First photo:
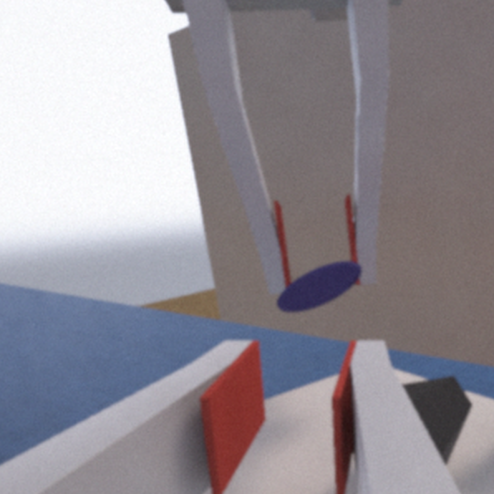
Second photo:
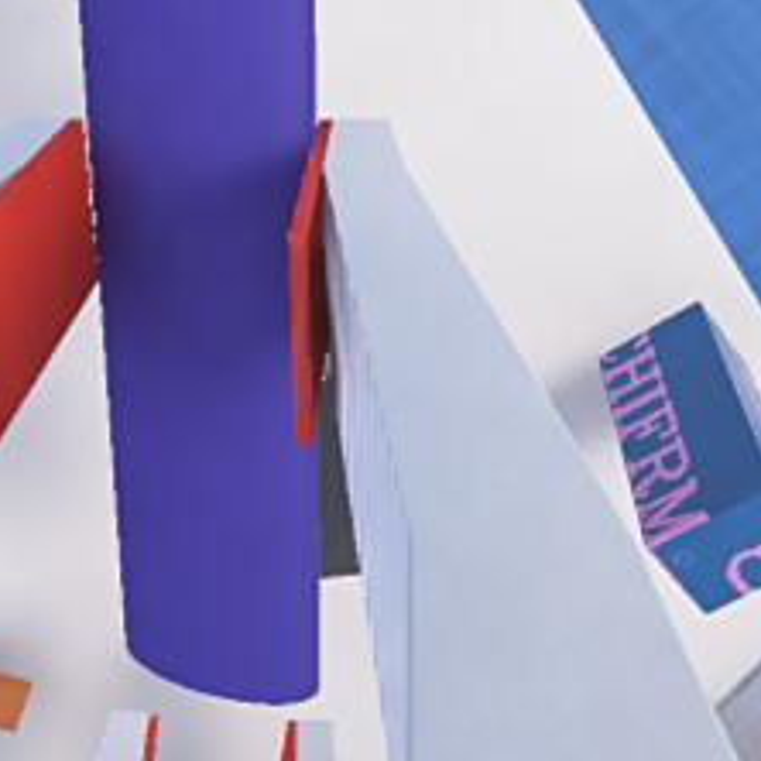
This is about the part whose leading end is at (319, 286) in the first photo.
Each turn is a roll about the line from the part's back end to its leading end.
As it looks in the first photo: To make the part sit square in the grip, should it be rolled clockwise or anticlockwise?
clockwise

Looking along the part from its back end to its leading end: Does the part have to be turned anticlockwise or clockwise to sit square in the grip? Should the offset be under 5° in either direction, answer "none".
anticlockwise

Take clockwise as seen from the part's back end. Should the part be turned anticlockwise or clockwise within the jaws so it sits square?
anticlockwise

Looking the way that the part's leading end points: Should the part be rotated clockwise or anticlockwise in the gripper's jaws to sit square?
anticlockwise

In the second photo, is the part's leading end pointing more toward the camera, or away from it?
away
